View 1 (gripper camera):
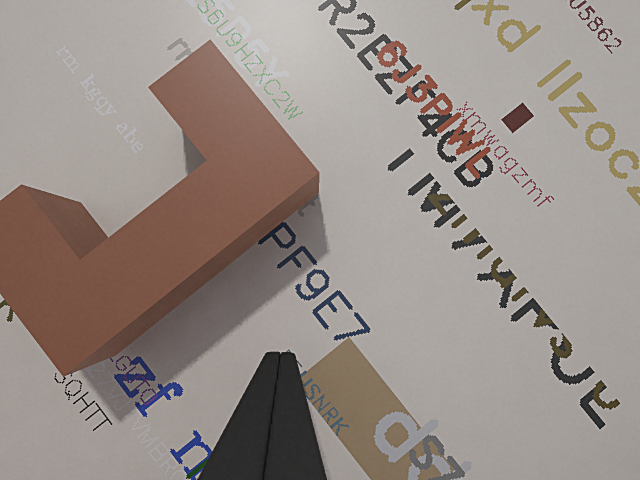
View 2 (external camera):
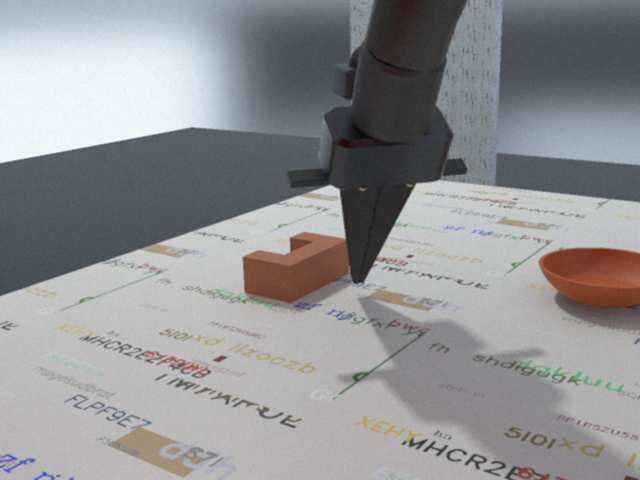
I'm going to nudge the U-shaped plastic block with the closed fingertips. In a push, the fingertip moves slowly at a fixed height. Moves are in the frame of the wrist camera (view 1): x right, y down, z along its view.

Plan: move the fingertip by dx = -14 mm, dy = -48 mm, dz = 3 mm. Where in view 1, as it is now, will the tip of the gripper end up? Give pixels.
[237, 203]

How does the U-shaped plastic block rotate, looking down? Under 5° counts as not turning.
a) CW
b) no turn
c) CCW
c
